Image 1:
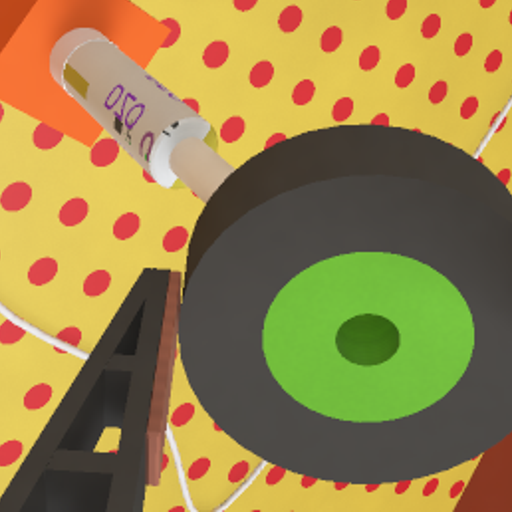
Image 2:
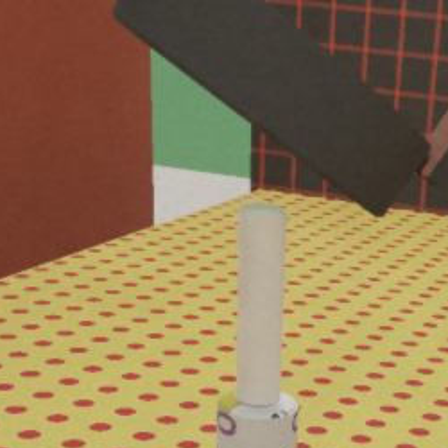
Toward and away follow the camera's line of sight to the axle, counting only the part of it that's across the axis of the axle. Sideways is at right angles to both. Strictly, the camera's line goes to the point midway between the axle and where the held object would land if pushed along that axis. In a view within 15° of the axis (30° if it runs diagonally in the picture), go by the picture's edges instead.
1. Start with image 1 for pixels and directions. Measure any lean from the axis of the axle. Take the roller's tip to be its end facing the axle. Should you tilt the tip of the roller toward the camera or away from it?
toward

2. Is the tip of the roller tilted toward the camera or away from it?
away

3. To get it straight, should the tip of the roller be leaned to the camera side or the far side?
Lean it 22° to the camera side.

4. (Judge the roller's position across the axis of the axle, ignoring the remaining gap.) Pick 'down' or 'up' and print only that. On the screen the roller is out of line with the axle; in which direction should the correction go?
down

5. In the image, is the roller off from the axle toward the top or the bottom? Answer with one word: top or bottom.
top

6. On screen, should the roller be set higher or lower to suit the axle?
lower

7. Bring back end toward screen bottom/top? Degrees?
Toward screen top, 25°

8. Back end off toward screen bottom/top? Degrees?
Toward screen bottom, 25°
